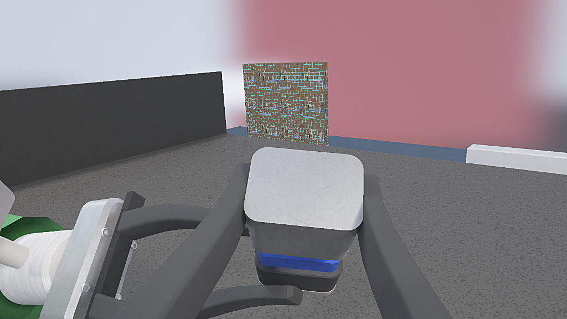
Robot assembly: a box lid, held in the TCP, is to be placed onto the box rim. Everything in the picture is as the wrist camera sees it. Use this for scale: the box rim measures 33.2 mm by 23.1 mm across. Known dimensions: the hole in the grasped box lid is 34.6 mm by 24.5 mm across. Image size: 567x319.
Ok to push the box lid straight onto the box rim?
Yes. It's lined up and straight, so slide it straight on.

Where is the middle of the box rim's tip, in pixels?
[301, 232]

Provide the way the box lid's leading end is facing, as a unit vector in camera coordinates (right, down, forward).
[0.00, 0.50, 0.86]

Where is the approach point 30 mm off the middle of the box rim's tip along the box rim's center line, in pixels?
[304, 201]

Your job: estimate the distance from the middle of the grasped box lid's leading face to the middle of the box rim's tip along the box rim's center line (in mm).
9

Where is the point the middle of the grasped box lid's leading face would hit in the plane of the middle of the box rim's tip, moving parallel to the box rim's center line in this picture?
[300, 231]

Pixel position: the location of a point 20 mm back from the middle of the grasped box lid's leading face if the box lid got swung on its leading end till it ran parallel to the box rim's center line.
[303, 201]
